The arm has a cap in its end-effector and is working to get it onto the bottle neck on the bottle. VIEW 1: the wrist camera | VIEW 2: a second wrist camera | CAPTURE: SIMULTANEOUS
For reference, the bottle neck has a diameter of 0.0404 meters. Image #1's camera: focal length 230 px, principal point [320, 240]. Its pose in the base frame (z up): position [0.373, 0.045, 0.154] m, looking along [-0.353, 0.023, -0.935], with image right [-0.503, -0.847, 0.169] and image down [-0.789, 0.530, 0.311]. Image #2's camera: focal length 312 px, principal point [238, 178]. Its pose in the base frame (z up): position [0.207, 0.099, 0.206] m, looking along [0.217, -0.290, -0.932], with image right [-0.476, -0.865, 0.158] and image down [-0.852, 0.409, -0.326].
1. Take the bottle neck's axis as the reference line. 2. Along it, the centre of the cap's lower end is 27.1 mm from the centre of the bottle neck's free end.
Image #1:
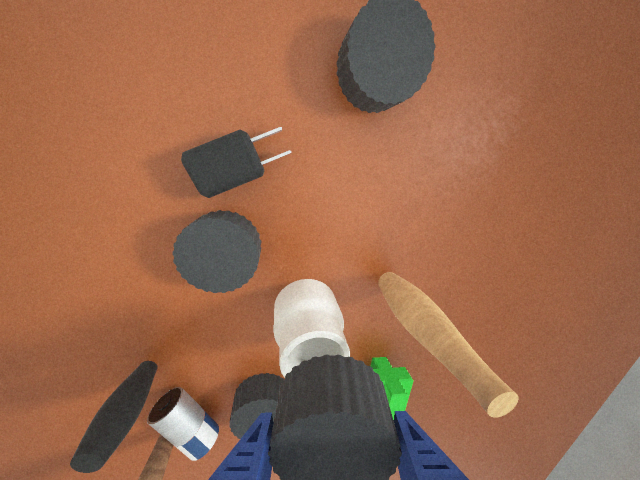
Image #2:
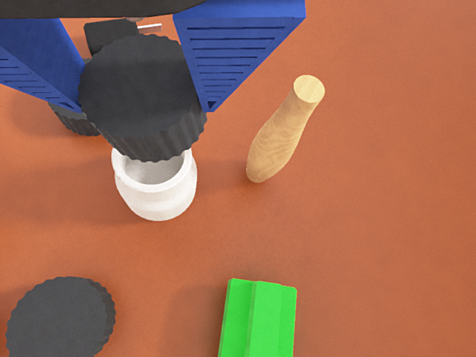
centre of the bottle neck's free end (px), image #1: [315, 361]
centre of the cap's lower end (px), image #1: [331, 395]
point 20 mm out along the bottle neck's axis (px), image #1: [322, 395]
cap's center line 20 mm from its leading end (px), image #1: [334, 448]
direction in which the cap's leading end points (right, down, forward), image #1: [0.01, -0.32, 0.95]
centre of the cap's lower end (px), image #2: [155, 114]
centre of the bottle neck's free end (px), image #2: [152, 154]
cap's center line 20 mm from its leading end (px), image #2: [141, 87]
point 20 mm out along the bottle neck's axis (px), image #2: [148, 137]
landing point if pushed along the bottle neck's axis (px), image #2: [160, 140]
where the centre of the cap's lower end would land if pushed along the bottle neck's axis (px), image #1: [321, 349]
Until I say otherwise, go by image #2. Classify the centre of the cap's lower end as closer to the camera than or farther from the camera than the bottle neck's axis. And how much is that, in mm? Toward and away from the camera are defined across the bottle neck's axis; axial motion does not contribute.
farther, 6.8 mm
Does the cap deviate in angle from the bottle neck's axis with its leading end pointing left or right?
right
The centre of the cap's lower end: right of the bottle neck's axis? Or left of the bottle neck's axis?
right
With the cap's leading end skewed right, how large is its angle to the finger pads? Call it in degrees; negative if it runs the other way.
0
